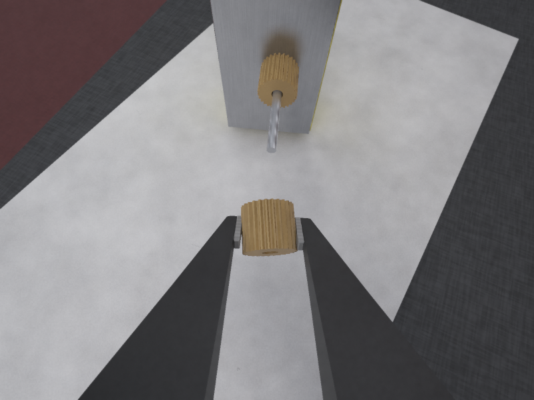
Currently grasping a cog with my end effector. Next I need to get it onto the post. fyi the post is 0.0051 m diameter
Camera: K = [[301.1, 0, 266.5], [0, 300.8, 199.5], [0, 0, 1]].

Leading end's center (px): [267, 206]
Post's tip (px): [271, 150]
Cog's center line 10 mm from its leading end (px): [268, 229]
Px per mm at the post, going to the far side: 1.1
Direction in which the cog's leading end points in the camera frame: [-0.06, -0.95, 0.30]
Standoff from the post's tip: 37 mm
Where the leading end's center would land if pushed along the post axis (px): [274, 138]
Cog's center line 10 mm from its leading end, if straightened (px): [265, 228]
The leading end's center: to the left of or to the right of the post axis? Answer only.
Right
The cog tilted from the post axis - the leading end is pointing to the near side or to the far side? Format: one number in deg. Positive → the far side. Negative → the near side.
-7
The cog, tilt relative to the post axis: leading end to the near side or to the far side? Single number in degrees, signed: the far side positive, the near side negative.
-7
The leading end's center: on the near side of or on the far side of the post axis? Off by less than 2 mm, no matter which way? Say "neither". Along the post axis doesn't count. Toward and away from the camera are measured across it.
Near side
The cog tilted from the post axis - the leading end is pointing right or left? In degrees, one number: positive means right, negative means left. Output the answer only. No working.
-9
